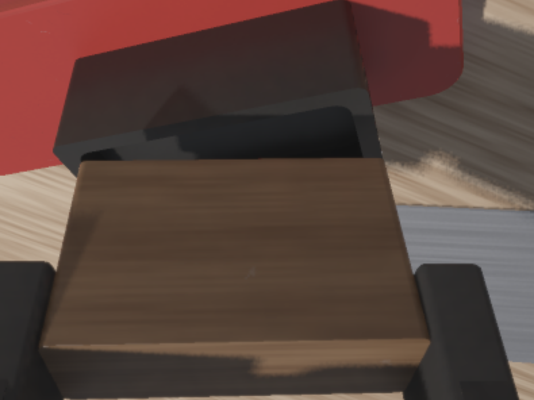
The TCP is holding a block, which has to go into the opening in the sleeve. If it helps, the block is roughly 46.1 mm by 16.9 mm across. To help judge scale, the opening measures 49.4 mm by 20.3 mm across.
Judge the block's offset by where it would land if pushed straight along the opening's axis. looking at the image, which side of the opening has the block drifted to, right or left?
right

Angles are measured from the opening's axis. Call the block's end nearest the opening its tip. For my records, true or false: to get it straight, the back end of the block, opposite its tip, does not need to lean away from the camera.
False

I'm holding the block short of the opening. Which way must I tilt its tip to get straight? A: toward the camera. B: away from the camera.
A

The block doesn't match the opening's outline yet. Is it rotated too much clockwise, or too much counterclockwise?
It's rotated too much clockwise.

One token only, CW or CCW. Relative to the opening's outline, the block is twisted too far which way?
CW

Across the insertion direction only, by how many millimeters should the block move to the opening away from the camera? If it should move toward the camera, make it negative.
+8.1 mm
